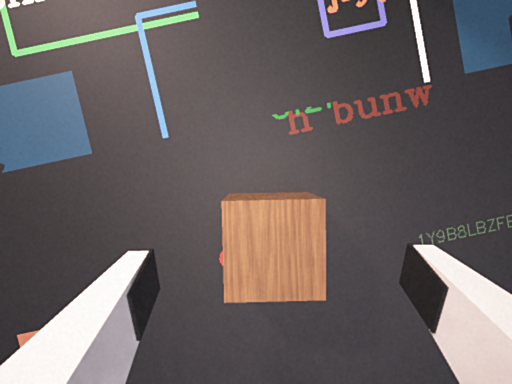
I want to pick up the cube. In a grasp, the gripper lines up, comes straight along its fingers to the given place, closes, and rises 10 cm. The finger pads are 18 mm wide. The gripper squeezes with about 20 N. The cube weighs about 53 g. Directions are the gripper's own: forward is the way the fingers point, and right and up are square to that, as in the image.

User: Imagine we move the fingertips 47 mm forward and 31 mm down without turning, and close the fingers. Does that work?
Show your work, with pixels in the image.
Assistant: Open fingertips: [189, 260] and [354, 256]
Their height above the table: 10 mm
Way in: clear.
The fingers overlap it by 35 mm from their tips.
Width at the pads: 44 mm
Once gripped, the pads press on it head-on.
Weight: about 53 g
Center of mass: [271, 240]
The pads can hold that.
Answer: Yes.

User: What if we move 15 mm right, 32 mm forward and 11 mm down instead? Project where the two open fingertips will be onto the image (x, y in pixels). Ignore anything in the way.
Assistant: [210, 244] and [399, 240]
